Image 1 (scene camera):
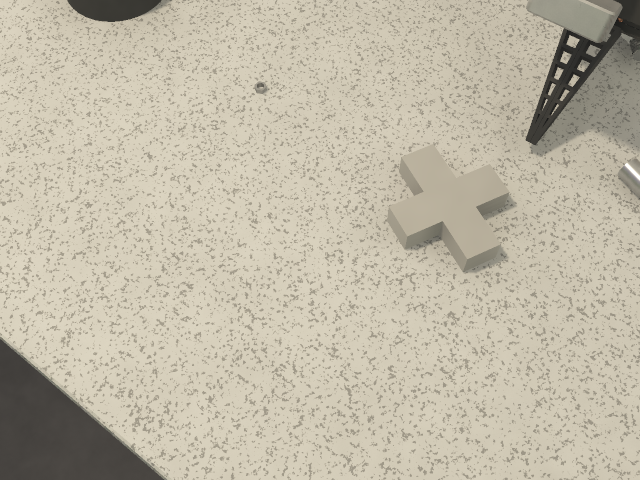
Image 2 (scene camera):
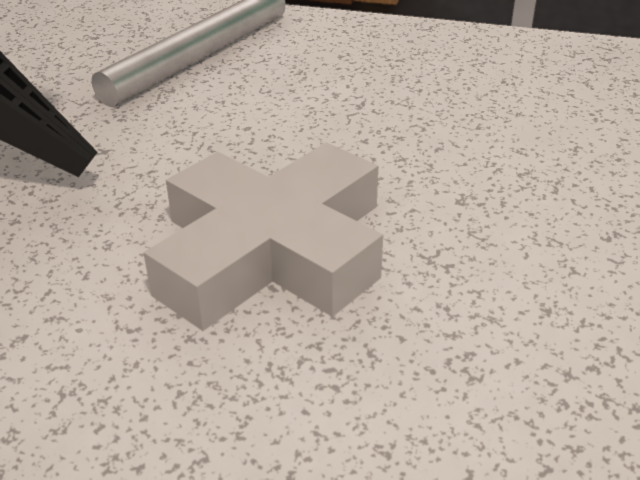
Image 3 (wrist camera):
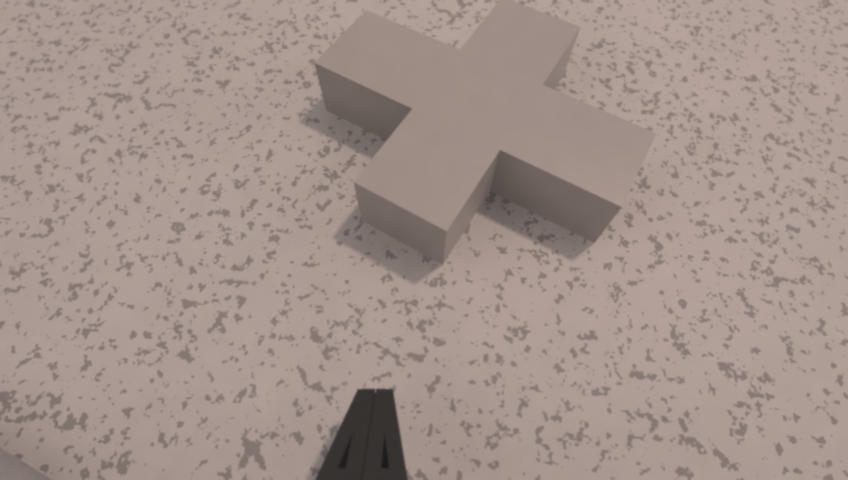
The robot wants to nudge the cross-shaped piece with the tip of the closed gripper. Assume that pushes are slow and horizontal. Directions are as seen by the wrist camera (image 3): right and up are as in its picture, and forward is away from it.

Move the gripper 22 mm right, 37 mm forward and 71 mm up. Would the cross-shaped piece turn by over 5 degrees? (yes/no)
no
